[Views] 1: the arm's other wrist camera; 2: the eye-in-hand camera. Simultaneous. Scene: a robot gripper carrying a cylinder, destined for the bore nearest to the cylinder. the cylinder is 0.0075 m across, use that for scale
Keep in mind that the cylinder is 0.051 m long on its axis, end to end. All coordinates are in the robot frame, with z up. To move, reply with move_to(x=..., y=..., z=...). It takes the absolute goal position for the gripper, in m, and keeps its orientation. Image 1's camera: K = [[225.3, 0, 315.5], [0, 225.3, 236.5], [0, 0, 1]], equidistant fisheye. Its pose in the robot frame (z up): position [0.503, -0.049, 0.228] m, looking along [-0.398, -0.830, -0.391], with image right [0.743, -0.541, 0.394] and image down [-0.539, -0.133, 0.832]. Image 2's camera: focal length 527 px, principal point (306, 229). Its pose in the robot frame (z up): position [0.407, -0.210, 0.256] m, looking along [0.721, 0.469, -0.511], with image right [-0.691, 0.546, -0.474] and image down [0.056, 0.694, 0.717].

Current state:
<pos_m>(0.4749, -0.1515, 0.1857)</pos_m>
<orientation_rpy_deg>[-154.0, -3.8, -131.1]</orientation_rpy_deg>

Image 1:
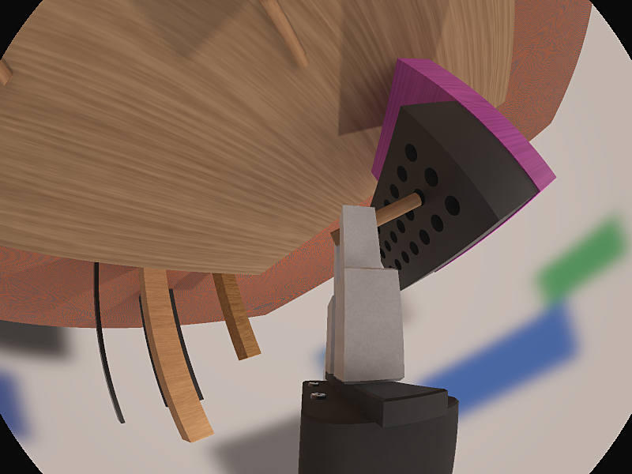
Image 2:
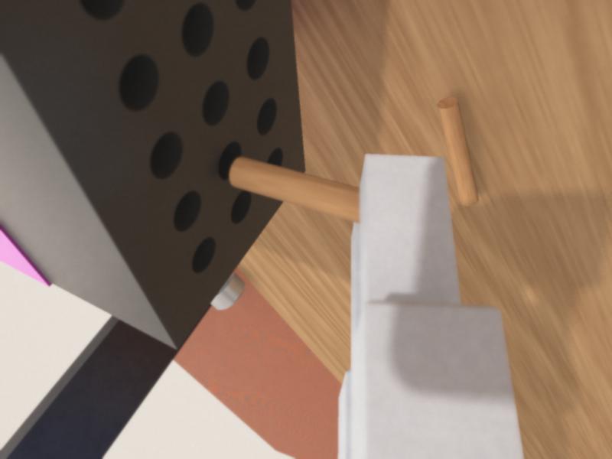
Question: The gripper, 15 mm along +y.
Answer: move_to(x=0.4749, y=-0.1365, z=0.1857)

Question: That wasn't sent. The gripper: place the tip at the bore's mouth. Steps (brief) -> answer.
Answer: Now at (0.4749, -0.1515, 0.1857)
Move by (0.0018, -0.0029, -0.0012)
x: 0.4749 + 0.0018 = 0.4767
y: -0.1515 - 0.0029 = -0.1544
z: 0.1857 - 0.0012 = 0.1845
Answer: move_to(x=0.4767, y=-0.1544, z=0.1845)
